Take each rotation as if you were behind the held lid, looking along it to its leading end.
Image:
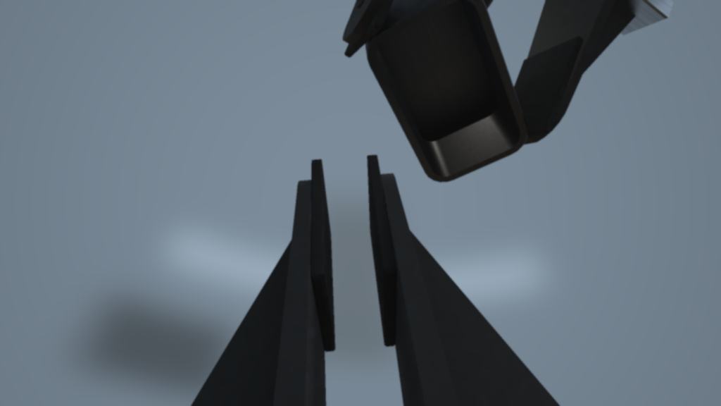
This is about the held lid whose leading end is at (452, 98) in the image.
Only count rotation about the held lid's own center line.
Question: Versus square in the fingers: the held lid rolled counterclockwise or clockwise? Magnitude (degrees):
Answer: Counterclockwise, 31.5 deg
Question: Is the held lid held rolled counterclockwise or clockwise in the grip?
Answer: Counterclockwise
